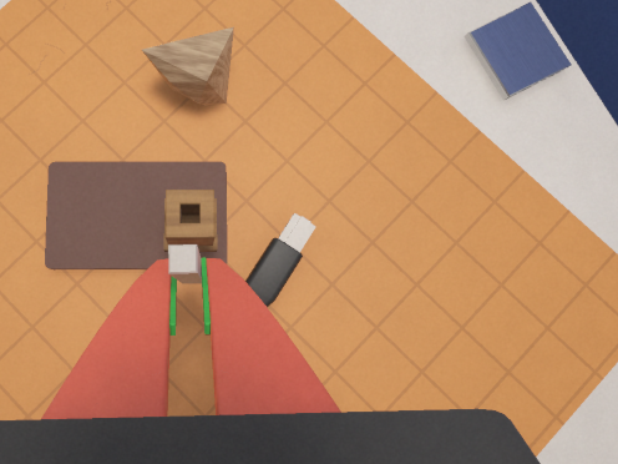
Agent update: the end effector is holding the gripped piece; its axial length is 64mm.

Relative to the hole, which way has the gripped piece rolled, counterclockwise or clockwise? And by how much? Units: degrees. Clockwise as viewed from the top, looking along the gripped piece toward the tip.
Counterclockwise, 1 deg
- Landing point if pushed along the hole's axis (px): (192, 275)

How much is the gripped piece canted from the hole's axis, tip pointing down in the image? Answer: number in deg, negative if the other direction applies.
-1

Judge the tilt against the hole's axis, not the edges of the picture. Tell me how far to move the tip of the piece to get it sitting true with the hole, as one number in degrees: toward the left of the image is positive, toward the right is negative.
2°

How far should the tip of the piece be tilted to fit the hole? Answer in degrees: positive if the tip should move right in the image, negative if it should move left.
-2°
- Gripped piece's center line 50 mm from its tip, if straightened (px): (192, 260)
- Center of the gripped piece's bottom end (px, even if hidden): (192, 273)
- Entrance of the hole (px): (190, 213)

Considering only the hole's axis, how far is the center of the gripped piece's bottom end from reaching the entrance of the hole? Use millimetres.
Hard to tell when looking along the axis: roughly 0 to 16 mm. A look from the side would settle it.

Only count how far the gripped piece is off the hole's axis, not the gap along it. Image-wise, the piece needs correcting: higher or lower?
Higher
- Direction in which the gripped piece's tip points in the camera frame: [0.03, 0.13, 0.99]
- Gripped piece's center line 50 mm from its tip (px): (185, 263)
